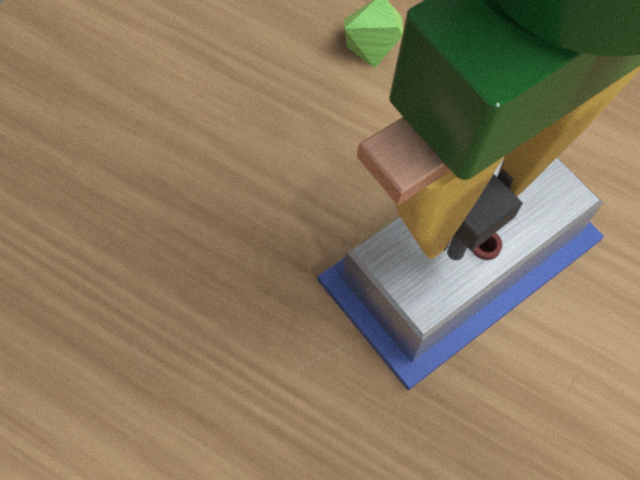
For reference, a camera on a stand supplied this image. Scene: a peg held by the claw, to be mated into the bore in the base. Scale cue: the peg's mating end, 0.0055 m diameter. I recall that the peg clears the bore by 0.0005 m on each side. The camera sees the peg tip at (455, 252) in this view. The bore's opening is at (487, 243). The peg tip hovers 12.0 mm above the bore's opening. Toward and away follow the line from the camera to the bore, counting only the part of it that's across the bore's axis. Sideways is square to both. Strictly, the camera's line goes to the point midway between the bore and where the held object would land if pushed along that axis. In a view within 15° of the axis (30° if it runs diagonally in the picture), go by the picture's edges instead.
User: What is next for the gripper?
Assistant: Swing the peg's top 2.1° away from the viewer, pivoting on its tip. Move the peg 7.8 mm to the right and 14.3 mm away from the viewer. Then push it straight in.
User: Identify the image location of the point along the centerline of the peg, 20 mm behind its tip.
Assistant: (466, 226)
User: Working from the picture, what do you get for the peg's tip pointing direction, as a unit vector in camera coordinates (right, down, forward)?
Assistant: [-0.01, 0.40, 0.92]
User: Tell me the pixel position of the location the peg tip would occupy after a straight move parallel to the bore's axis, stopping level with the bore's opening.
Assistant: (448, 267)
